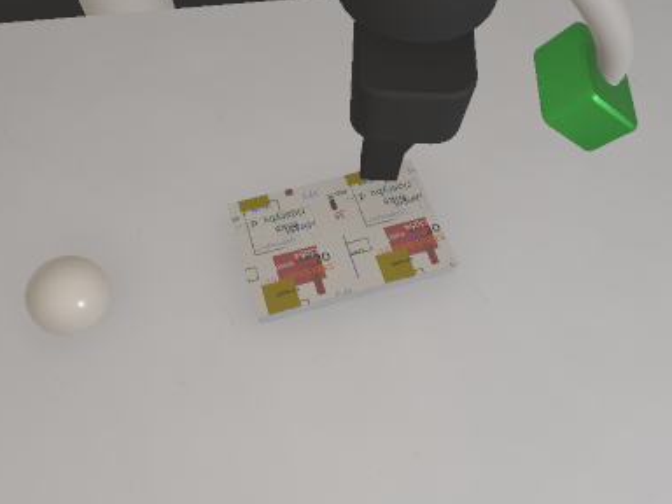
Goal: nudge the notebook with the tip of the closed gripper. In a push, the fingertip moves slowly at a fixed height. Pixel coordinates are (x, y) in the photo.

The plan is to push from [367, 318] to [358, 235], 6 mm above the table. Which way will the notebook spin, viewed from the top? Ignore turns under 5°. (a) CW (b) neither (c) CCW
c
